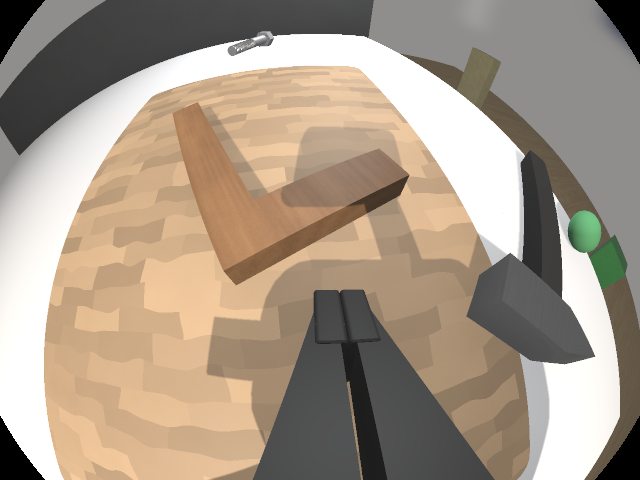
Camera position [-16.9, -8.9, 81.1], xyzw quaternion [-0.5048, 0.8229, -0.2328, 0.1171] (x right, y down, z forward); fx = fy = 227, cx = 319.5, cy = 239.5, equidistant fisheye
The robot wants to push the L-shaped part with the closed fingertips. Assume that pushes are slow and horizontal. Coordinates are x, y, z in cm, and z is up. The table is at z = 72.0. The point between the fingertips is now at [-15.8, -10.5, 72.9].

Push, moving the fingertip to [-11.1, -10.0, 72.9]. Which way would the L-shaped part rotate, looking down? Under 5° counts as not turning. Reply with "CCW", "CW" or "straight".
straight

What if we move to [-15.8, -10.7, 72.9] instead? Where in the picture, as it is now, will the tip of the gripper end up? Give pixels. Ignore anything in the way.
[342, 310]

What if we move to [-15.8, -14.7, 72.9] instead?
[420, 263]
